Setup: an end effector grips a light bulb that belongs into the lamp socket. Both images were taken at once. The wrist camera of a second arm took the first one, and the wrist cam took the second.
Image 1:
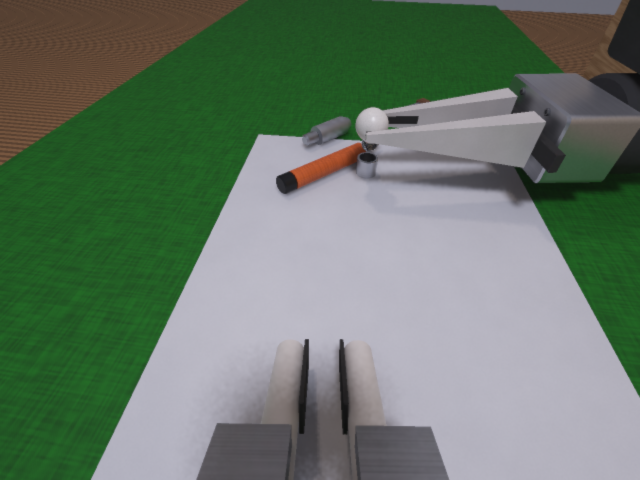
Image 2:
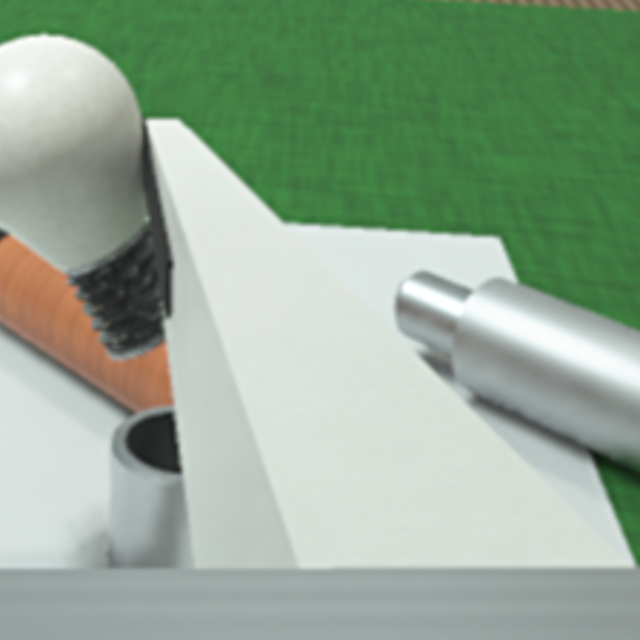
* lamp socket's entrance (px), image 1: [367, 157]
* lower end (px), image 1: [369, 144]
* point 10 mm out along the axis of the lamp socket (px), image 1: [369, 146]
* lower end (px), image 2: [152, 330]
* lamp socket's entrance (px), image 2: [182, 441]
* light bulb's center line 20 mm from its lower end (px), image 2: [68, 180]
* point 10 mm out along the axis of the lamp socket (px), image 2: [185, 360]
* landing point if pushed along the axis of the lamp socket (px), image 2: [149, 437]
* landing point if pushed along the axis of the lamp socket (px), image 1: [367, 159]
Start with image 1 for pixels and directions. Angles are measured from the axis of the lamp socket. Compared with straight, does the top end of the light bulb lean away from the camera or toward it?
toward
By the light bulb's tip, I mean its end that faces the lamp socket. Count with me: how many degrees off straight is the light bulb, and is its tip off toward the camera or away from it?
31 degrees, away from the camera.
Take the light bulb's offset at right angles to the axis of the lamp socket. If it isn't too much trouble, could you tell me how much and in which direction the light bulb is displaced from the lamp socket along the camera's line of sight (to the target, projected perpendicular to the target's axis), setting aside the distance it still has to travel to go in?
4.0 mm toward the camera
